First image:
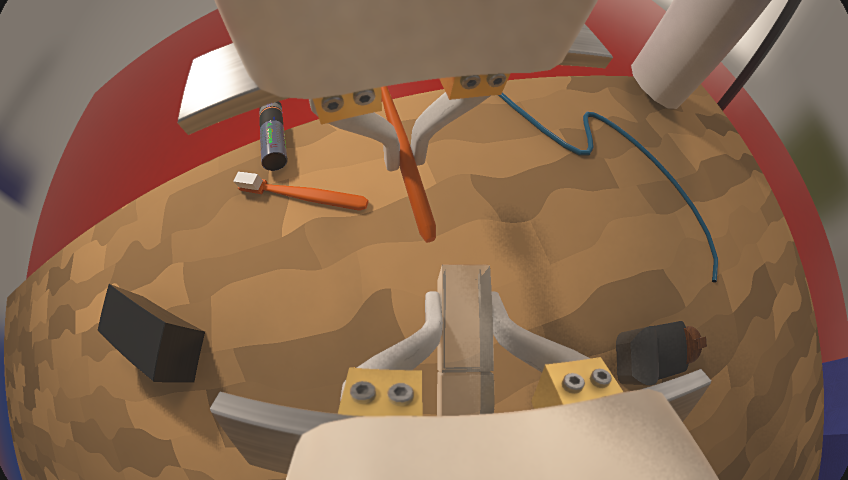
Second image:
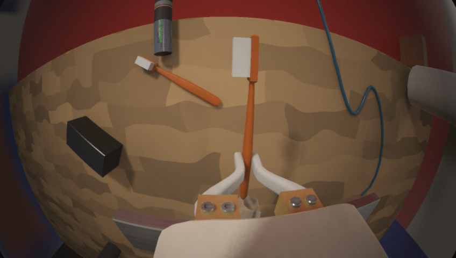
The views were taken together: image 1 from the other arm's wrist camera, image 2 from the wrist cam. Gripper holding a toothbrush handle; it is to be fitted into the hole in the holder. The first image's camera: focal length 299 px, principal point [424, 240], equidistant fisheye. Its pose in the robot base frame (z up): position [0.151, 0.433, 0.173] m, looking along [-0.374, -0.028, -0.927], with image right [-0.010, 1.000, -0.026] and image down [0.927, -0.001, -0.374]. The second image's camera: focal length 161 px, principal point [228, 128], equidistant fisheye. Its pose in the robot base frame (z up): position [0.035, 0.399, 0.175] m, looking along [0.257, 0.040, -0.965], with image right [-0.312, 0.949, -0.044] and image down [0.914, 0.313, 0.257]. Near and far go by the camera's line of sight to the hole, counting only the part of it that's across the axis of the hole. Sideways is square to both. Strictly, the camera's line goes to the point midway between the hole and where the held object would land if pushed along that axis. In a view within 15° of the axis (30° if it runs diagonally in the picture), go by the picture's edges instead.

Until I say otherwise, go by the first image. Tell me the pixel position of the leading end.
[430, 239]
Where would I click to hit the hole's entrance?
[461, 272]
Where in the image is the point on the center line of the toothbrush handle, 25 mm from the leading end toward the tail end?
[412, 179]
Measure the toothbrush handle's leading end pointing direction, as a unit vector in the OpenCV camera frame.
[0.28, 0.93, -0.24]
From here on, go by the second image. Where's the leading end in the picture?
[242, 196]
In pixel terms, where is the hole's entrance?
[250, 203]
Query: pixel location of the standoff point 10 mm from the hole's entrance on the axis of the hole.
[255, 194]
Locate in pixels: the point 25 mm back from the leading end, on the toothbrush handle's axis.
[245, 172]
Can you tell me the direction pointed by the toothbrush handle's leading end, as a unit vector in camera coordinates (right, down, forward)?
[-0.02, 0.92, 0.38]
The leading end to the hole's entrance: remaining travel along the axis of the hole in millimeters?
10.3 mm
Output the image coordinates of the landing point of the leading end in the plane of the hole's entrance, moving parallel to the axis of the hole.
[238, 205]
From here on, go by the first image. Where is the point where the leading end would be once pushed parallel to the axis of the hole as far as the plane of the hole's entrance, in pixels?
[430, 267]
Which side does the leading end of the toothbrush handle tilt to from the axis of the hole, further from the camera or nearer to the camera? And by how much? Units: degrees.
9 degrees further
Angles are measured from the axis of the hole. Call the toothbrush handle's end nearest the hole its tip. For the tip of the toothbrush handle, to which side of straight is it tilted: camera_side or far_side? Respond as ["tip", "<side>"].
["tip", "far_side"]
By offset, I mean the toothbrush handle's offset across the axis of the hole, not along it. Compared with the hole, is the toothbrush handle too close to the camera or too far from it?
Too close
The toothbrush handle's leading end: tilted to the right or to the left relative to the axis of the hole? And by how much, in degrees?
16 degrees right
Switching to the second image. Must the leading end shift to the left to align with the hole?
no
